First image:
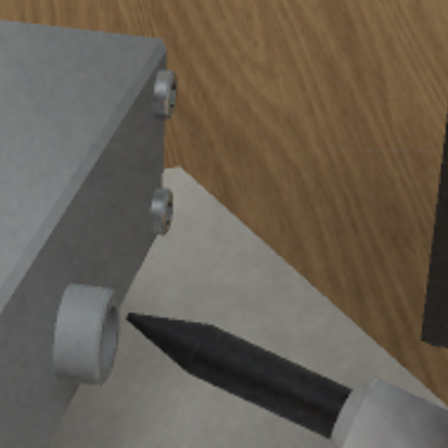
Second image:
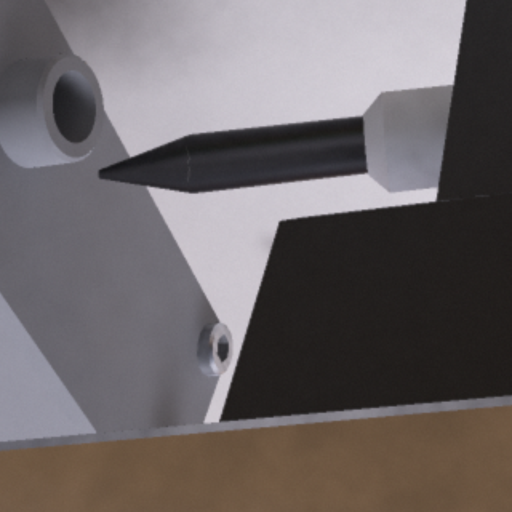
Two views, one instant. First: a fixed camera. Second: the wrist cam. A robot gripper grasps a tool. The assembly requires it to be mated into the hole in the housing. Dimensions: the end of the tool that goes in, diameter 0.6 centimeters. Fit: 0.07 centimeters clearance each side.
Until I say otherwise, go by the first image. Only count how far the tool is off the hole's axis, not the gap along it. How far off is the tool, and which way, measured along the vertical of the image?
3 mm toward the top

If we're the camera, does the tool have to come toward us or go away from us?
away from us

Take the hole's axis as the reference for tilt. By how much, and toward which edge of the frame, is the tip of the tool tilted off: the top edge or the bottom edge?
16° toward the top edge

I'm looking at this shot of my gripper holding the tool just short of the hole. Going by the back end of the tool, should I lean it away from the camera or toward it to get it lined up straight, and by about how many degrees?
Away from the camera, 4°

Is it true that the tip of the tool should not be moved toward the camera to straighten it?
No

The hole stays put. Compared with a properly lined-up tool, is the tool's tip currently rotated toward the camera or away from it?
The tip is rotated 4° away from the camera.
